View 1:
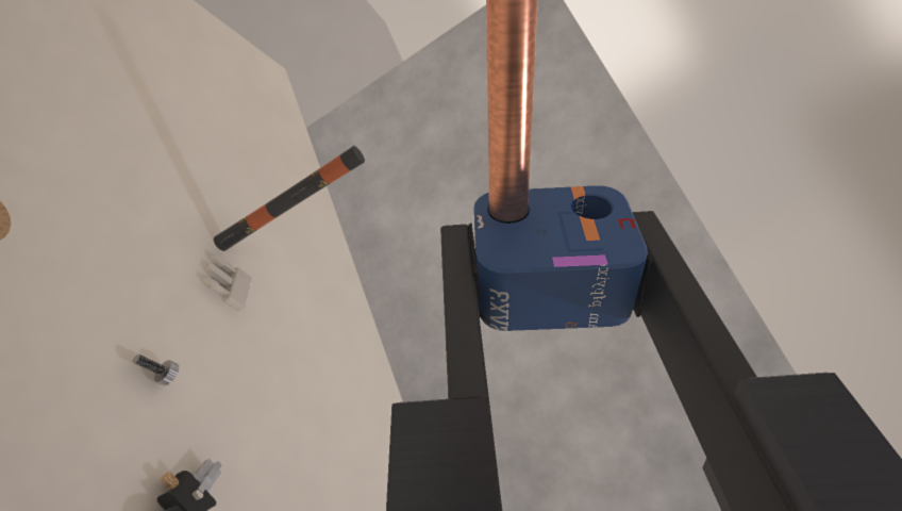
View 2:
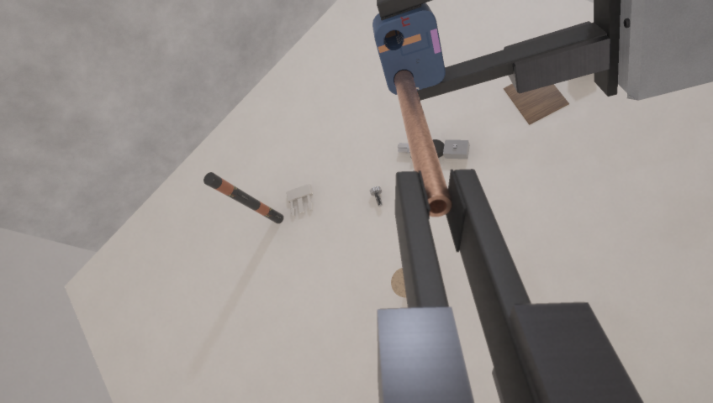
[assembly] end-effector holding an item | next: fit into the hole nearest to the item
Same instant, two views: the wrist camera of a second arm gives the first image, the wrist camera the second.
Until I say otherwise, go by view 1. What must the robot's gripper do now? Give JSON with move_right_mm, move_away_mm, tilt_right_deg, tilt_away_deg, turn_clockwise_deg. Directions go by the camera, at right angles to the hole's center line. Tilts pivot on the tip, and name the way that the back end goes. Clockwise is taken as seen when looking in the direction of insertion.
{"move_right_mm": 0.0, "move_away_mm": 0.0, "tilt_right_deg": 0, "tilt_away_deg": 0, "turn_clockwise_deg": 0}
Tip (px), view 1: (508, 209)
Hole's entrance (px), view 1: (508, 209)
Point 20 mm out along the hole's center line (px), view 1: (509, 150)
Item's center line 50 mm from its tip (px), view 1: (511, 37)
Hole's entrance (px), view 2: (403, 79)
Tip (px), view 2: (403, 79)
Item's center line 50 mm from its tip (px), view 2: (413, 116)
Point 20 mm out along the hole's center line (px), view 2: (407, 92)
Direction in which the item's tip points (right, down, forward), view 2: [-0.02, -0.62, 0.78]
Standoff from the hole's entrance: 0.2 mm
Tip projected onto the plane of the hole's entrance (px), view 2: (403, 79)
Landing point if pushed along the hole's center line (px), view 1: (508, 209)
